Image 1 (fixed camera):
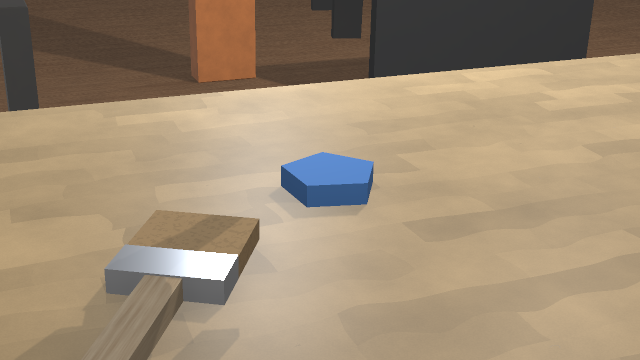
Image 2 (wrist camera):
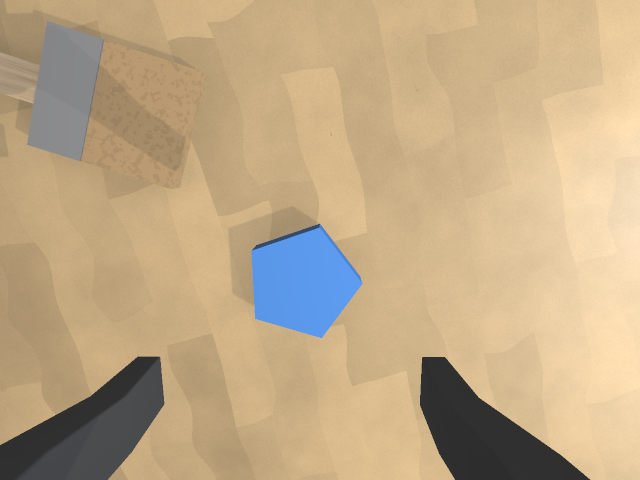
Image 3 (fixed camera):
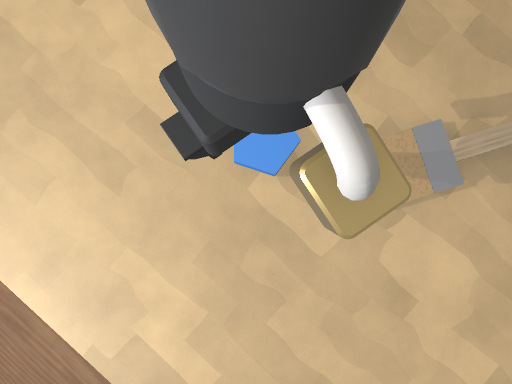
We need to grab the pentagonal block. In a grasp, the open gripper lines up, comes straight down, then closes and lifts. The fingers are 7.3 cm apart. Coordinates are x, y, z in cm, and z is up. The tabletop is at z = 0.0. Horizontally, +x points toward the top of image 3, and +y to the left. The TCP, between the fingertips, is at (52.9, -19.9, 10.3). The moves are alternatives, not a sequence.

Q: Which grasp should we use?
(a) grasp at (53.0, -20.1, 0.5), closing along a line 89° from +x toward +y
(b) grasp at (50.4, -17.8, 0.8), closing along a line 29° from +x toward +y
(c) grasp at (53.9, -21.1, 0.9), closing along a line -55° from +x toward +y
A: (a)

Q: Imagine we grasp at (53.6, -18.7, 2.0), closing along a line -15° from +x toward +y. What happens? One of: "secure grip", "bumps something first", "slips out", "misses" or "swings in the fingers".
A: misses

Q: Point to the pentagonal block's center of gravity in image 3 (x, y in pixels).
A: (263, 141)

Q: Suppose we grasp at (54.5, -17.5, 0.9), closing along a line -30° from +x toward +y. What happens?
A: It slips out as the fingers close.

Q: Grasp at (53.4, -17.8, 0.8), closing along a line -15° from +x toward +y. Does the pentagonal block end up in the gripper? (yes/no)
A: yes

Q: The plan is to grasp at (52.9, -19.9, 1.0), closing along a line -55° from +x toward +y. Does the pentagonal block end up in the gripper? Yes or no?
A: Yes

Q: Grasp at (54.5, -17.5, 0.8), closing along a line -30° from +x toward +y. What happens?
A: It slips out as the fingers close.

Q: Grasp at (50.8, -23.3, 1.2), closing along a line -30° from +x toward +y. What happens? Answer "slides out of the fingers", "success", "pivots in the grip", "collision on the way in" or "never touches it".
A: never touches it

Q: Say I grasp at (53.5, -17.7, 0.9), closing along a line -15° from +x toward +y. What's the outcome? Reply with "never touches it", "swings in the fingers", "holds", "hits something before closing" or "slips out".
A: holds

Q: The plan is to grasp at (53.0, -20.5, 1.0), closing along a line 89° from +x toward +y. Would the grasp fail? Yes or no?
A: No
